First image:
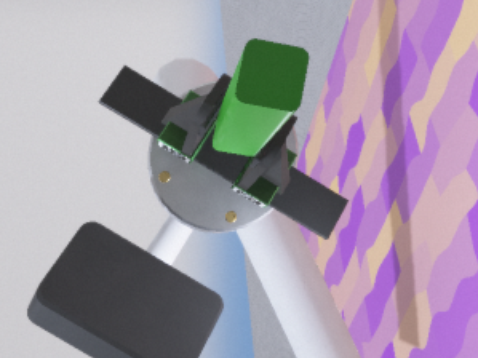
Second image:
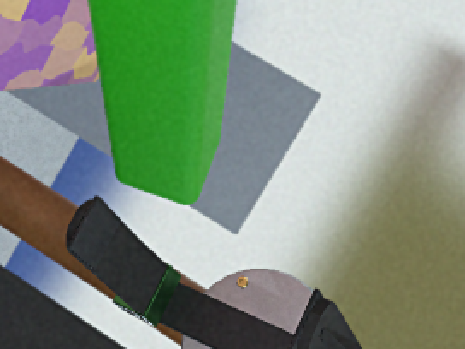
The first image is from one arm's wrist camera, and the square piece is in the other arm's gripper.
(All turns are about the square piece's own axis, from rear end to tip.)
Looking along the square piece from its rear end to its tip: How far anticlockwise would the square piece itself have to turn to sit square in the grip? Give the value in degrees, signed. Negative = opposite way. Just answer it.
21
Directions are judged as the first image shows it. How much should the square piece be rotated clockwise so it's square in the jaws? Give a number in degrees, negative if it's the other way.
21
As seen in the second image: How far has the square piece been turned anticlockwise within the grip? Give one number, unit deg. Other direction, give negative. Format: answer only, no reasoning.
-21
